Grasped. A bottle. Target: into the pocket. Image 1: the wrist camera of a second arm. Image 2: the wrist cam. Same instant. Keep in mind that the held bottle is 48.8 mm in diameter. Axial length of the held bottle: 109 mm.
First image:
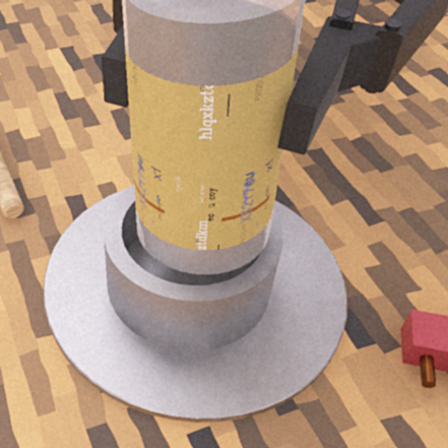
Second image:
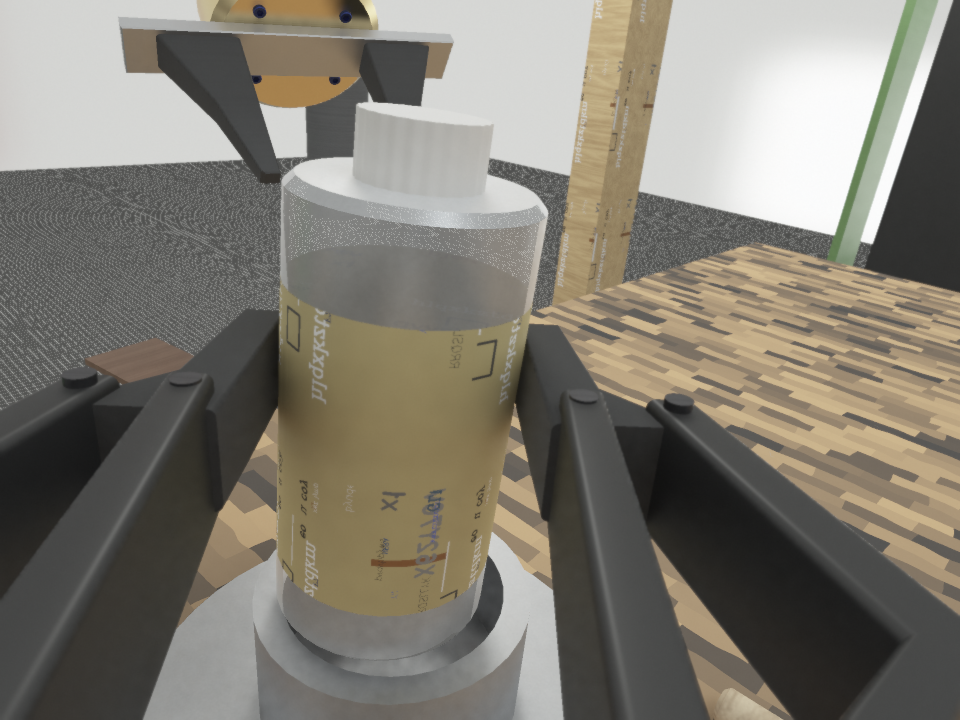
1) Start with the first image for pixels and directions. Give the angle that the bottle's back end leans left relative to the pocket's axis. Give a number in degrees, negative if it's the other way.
3
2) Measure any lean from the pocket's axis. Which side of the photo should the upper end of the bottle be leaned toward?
The right.
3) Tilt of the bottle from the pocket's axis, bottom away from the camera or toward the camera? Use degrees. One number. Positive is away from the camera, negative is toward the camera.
-1
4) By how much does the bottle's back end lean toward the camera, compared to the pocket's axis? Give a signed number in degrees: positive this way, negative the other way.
-1
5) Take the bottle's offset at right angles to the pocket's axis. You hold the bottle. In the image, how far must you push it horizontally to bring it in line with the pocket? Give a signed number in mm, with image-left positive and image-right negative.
+3.8 mm
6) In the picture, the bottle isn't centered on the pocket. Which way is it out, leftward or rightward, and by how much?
Rightward, 3.8 mm
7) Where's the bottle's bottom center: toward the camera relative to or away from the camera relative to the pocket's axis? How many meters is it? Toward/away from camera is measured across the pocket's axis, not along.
0.0000 m
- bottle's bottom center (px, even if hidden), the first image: (202, 228)
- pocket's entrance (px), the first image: (192, 229)
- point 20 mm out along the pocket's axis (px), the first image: (195, 191)
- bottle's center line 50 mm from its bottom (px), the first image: (206, 118)
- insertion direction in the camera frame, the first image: [0.04, 0.66, 0.75]
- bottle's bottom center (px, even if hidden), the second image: (380, 584)
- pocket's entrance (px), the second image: (395, 585)
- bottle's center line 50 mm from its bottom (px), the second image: (397, 404)
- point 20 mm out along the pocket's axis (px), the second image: (398, 519)
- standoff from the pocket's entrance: 0.0012 m
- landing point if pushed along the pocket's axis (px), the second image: (380, 587)
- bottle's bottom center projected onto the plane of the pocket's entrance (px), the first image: (202, 230)
